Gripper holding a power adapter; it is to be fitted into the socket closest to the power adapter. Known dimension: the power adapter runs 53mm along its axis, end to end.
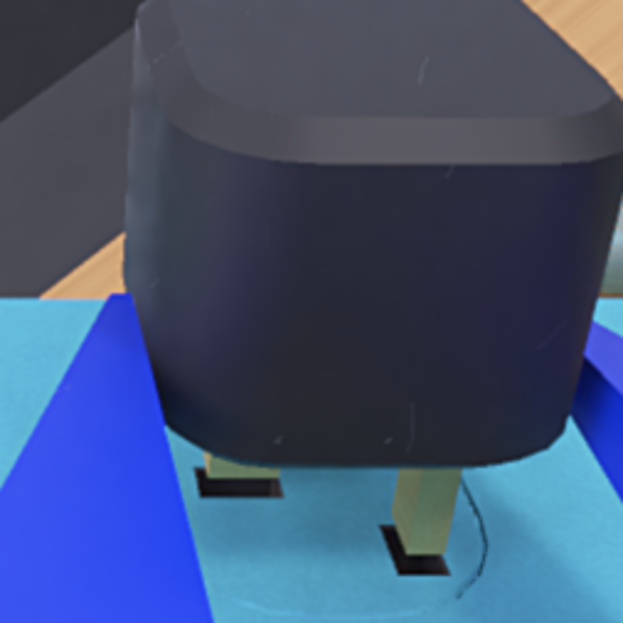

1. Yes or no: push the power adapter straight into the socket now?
Yes. It's lined up and straight, so guide it straight in.
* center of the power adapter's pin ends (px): [306, 469]
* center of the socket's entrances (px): [303, 482]
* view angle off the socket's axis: 51.5°
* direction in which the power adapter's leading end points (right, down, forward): [0.00, 0.89, 0.46]
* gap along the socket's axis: 2 mm
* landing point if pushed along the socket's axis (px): [304, 481]
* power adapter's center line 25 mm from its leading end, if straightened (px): [331, 281]
